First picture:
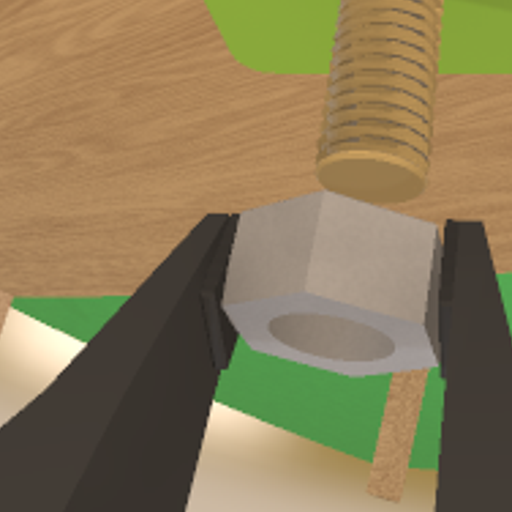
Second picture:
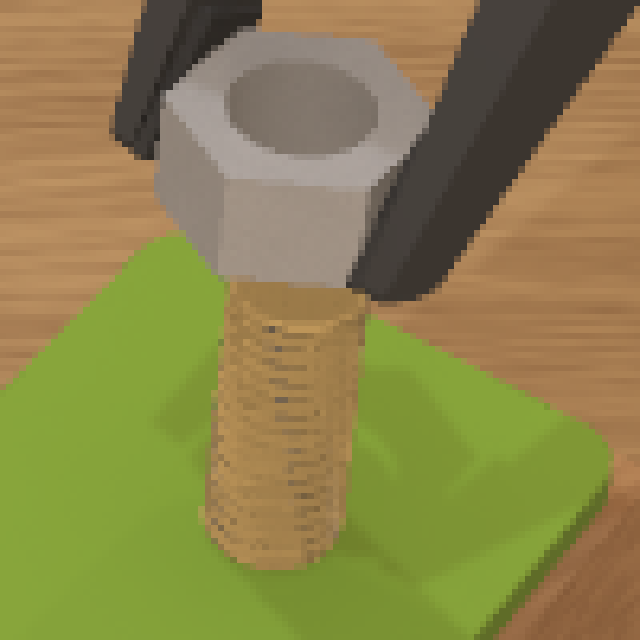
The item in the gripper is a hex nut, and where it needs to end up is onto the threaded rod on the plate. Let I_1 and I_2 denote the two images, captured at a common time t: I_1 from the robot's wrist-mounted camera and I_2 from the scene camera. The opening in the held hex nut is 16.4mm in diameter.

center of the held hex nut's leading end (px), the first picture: (348, 243)
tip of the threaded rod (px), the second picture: (300, 276)
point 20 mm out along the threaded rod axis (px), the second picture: (315, 141)
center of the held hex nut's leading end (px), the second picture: (290, 207)
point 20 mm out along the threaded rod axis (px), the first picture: (355, 323)
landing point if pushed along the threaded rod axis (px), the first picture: (355, 182)
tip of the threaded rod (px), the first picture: (370, 182)
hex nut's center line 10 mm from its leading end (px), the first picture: (335, 312)
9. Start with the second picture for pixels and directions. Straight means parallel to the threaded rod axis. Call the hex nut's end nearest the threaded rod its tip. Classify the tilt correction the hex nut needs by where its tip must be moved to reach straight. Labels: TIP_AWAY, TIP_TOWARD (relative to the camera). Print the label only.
TIP_AWAY
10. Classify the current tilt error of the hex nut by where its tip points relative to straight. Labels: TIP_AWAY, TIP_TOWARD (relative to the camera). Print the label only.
TIP_TOWARD
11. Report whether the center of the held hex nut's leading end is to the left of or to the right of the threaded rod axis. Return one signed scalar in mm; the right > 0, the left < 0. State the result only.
-1.9
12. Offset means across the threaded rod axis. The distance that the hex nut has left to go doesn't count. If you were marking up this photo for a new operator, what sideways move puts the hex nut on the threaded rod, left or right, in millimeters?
Right, 1.9 mm
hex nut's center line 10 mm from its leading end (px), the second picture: (299, 134)
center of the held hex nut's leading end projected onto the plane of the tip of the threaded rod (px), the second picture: (283, 267)
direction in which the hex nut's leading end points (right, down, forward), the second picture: [-0.12, 0.84, 0.53]
